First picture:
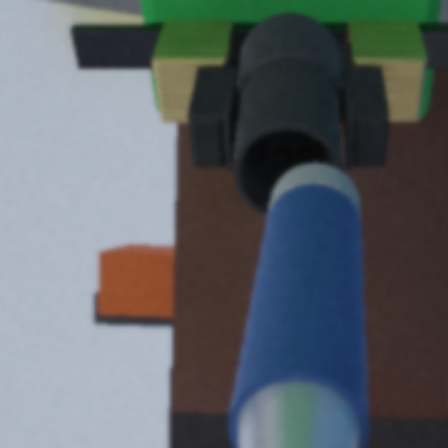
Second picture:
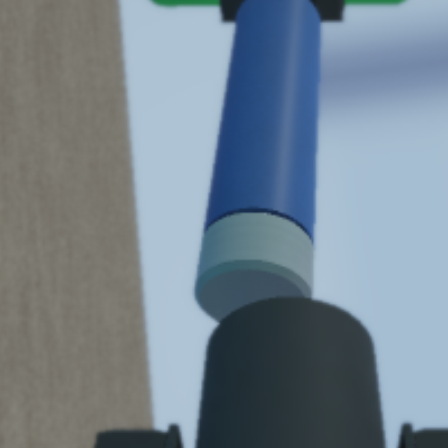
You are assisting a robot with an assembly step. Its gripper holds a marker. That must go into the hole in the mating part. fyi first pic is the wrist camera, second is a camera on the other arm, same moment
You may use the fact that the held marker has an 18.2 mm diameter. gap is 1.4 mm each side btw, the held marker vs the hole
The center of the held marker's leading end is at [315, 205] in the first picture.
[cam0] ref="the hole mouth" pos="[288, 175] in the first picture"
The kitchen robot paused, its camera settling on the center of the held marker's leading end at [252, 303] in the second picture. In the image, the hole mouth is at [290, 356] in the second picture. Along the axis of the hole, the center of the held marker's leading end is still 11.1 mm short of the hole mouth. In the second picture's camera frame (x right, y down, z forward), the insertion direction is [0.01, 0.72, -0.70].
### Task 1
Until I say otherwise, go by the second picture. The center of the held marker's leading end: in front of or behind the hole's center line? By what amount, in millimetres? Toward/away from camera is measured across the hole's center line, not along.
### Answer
behind, 0.5 mm
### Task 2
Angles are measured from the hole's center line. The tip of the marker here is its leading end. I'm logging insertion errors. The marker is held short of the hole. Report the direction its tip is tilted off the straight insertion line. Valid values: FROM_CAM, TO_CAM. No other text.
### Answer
FROM_CAM
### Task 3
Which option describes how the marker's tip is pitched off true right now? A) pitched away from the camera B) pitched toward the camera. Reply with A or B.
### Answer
A
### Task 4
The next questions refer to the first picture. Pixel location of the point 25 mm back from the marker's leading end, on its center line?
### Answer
[311, 261]
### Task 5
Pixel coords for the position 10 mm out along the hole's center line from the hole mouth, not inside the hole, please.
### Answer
[287, 201]
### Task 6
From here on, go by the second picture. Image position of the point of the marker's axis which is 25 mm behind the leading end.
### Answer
[263, 186]
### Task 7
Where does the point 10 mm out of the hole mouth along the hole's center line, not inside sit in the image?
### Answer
[290, 306]
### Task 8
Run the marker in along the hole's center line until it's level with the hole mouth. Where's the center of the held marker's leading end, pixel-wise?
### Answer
[250, 357]
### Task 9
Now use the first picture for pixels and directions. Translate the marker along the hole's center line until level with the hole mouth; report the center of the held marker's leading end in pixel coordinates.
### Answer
[314, 176]
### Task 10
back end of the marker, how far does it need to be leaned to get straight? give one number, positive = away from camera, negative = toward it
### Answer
+9.8°
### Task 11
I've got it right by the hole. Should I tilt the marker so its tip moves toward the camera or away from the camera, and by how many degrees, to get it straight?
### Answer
Tip toward the camera, 9.8°
